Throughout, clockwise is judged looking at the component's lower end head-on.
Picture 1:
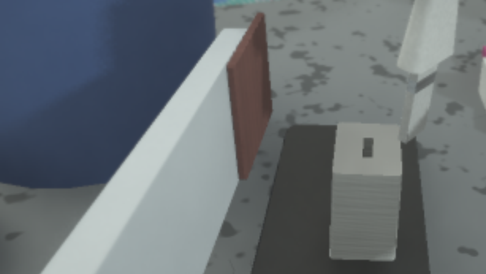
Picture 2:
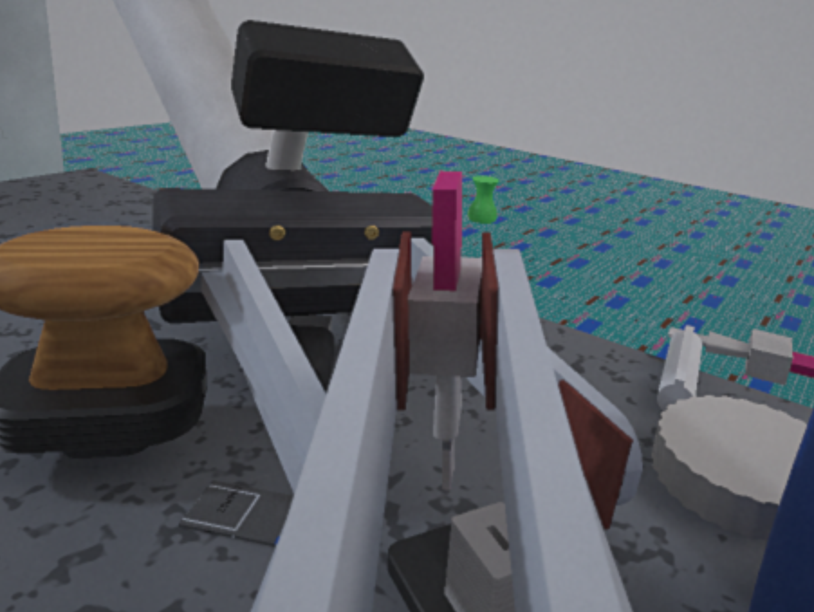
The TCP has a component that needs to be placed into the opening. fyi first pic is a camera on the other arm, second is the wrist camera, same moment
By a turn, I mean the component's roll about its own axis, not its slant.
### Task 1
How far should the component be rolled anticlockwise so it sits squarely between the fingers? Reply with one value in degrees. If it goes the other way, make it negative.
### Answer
-6
